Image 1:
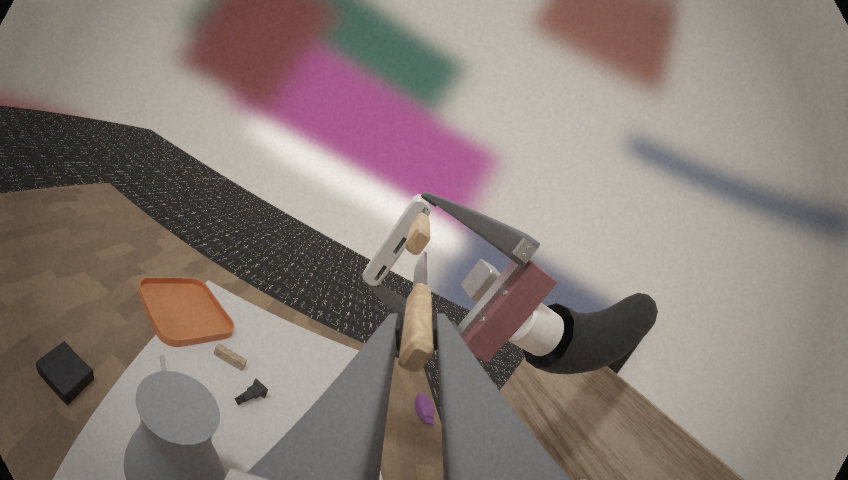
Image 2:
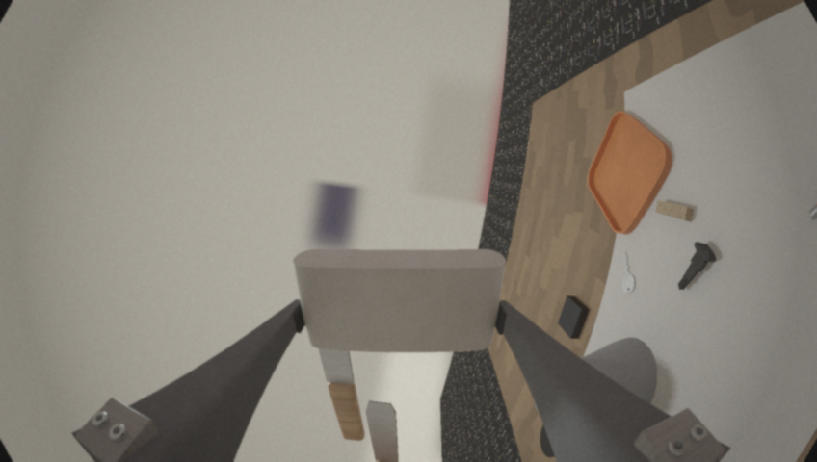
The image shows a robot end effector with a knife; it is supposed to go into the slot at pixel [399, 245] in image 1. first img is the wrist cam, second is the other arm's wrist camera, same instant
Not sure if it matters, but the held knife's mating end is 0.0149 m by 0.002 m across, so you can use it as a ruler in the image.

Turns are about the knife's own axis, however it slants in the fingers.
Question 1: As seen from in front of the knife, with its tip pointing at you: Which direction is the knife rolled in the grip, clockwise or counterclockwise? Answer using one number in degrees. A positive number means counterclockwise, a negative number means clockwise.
+30
